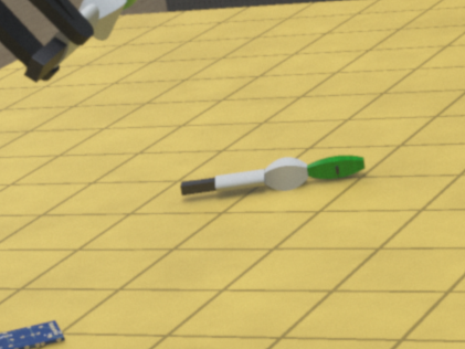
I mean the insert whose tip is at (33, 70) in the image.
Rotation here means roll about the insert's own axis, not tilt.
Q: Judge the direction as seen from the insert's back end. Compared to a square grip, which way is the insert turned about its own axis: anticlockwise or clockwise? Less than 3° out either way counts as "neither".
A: clockwise
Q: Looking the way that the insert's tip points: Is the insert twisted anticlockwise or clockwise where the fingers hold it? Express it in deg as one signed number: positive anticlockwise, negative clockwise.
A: -16
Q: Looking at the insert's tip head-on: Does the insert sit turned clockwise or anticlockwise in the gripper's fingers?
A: anticlockwise
